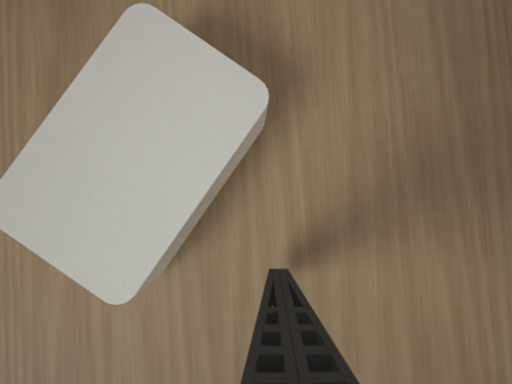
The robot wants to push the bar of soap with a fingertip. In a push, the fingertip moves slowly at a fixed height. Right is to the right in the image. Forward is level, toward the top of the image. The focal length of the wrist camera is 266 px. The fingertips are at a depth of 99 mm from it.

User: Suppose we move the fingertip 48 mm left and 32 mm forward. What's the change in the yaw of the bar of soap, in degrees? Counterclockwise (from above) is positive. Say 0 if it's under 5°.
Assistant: -14

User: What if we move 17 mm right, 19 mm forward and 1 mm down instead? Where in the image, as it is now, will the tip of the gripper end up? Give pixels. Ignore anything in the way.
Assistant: (321, 227)
